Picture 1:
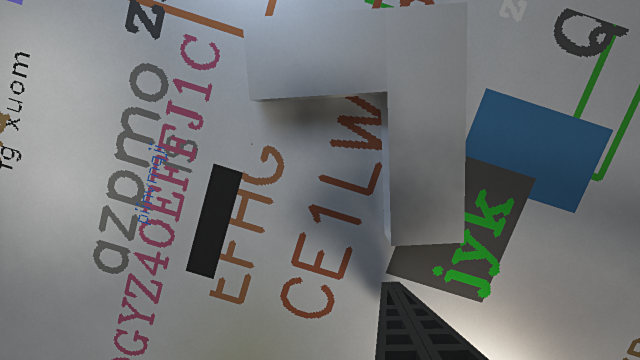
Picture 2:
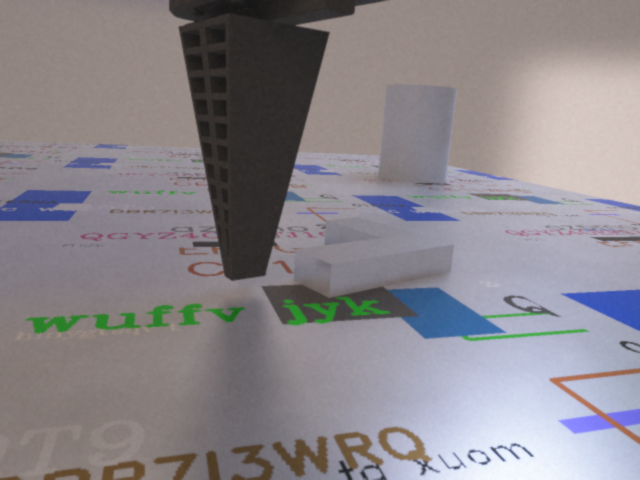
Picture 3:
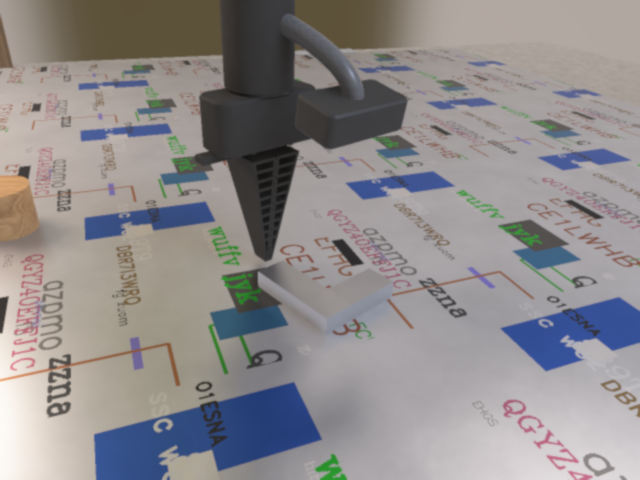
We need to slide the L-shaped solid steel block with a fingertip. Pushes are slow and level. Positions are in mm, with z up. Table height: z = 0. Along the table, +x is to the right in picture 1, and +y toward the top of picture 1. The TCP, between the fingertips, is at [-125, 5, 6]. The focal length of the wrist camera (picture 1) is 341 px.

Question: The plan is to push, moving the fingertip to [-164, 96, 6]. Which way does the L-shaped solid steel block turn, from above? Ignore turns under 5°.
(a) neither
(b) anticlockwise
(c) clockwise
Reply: c

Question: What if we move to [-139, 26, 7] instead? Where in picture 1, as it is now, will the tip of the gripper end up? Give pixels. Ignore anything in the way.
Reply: [354, 250]

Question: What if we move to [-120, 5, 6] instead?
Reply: [403, 300]
